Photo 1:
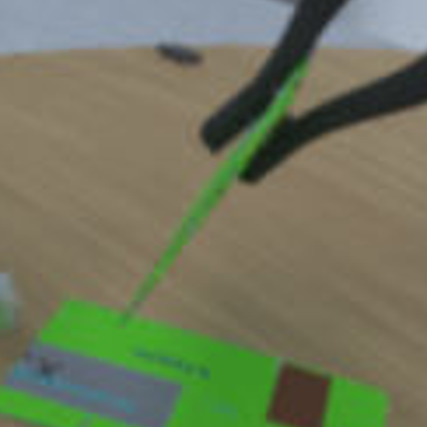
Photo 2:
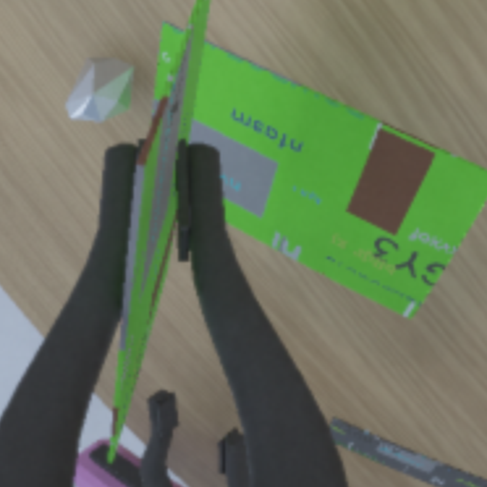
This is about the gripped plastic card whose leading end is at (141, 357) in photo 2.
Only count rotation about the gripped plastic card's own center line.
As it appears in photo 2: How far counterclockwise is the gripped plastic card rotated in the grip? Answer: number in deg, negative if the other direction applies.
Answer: -12
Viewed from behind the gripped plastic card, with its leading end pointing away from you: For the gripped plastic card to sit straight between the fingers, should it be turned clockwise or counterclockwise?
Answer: Counterclockwise
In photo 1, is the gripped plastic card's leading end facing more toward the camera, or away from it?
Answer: Toward
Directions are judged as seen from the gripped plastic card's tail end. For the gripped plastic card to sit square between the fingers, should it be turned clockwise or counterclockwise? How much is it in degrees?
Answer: 12° counterclockwise
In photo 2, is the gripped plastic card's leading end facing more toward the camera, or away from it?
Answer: Away
